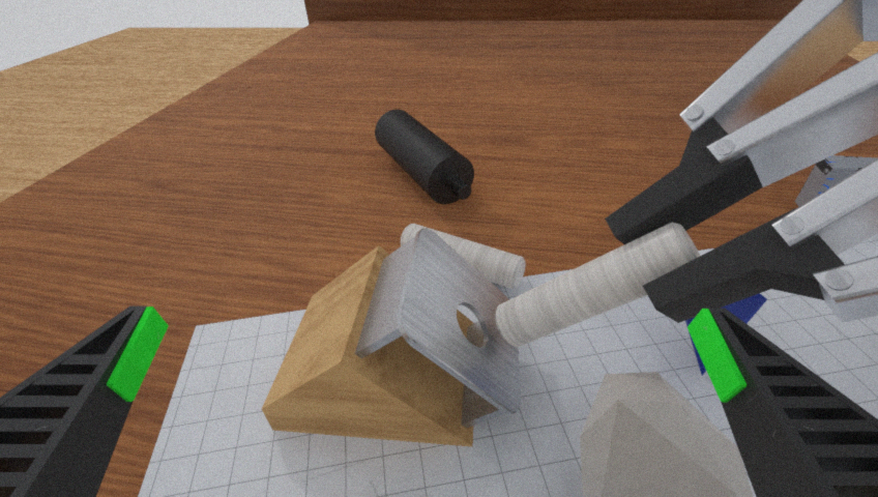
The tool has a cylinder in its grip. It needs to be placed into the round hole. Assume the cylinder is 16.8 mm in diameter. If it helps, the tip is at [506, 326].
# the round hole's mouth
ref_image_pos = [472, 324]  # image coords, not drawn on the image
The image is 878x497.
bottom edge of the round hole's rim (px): [484, 346]
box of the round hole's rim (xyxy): [456, 302, 488, 347]
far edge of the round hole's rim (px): [483, 319]
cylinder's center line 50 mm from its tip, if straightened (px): [632, 263]
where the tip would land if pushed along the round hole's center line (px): [496, 332]
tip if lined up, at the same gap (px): [483, 318]
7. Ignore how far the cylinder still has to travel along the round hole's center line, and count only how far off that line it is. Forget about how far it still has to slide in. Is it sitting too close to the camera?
No
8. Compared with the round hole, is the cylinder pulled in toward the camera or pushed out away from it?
Pushed out
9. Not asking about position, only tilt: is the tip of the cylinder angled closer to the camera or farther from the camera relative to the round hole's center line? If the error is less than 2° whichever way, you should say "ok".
ok
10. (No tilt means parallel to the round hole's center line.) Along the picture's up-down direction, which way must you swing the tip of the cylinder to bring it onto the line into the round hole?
Downward
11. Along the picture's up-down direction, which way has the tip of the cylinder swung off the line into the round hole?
Upward
